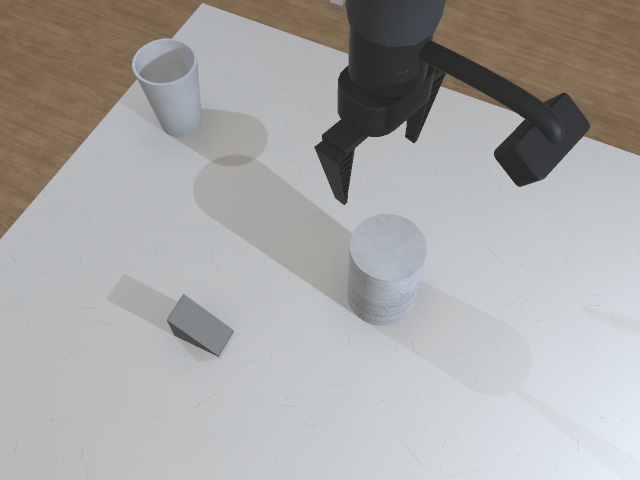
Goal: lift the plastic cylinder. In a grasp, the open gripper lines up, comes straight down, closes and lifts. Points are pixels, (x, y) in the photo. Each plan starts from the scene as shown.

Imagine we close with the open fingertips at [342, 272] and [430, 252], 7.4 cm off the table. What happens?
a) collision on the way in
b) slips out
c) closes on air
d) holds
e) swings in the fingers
d

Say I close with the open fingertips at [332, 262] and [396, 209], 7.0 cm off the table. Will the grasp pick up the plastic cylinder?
No

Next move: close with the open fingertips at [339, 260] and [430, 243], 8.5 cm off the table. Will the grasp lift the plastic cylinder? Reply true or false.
true

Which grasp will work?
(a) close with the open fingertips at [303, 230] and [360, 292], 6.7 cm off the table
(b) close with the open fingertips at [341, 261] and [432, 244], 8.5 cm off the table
(b)

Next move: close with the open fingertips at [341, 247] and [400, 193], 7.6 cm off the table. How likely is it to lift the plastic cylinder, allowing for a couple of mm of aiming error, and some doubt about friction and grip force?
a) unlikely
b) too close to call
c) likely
a

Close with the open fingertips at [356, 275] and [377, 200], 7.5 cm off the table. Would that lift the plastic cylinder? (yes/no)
no

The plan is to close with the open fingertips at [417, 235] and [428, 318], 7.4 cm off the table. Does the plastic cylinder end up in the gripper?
No

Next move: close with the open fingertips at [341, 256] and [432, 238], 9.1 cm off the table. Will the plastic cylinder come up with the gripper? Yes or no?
Yes

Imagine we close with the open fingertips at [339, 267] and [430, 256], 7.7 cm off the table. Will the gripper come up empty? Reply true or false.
false

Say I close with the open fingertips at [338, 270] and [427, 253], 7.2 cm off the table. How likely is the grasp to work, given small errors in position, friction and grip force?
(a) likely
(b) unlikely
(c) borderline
a
